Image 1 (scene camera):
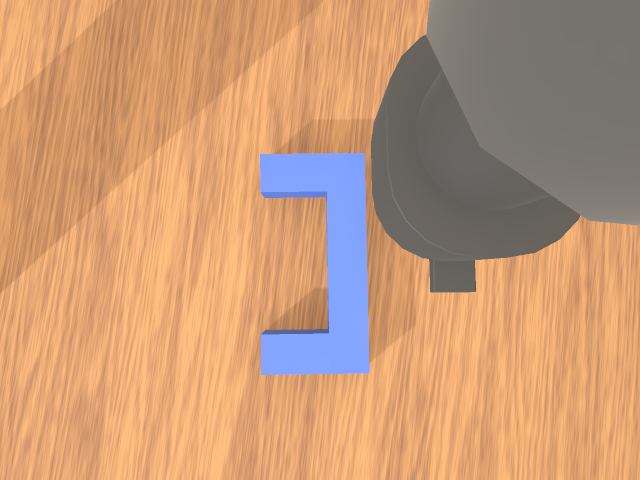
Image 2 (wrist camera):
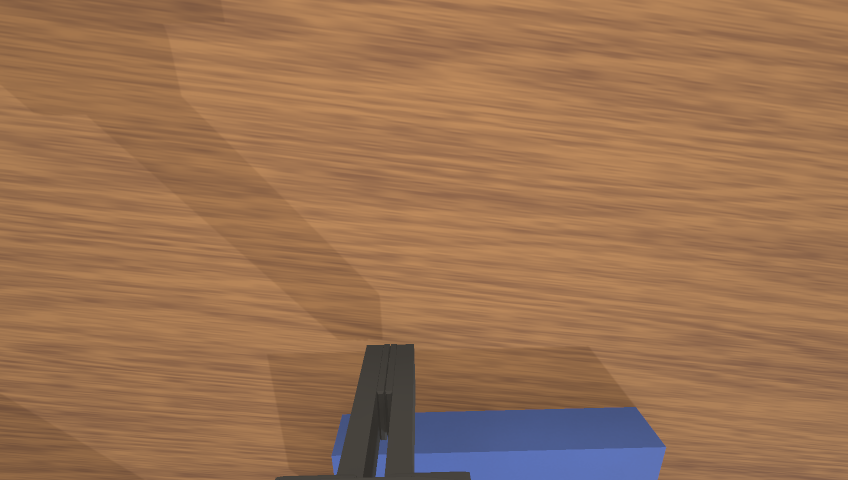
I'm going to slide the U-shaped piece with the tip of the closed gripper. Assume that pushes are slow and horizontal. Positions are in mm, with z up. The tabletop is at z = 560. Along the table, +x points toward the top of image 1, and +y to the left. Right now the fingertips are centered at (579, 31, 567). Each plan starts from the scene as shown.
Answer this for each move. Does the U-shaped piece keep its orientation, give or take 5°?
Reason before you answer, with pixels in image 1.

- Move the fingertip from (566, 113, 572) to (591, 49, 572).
Center of mass: (326, 262)
Path: (250, 220) to (380, 169)
Looking along the push, its line passes 32 mm left of the center of mass.
Pushing on the left turns it clockwise.
Answer: No.

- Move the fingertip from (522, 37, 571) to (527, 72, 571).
Center of mass: (326, 262)
Path: (407, 310) to (334, 301)
Looking along the push, its line passes 18 mm left of the center of mass.
Pushing on the left turns it clockwise.
Answer: No.

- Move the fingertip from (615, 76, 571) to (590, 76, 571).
Center of mass: (326, 262)
Path: (325, 122) to (325, 170)
The line of the push goes through the center of mass.
That leaves almost no lever to turn it.
Answer: Yes.

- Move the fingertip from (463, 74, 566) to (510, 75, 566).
Center of mass: (326, 262)
Path: (329, 434) to (327, 334)
The line of the push goes through the center of mass.
That leaves almost no lever to turn it.
Answer: Yes.

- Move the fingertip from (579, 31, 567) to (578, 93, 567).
Center of mass: (326, 262)
Path: (415, 194) to (290, 196)
Looking along the push, its line passes 33 mm right of the center of mass.
Pushing on the right turns it counterclockwise.
Answer: No.
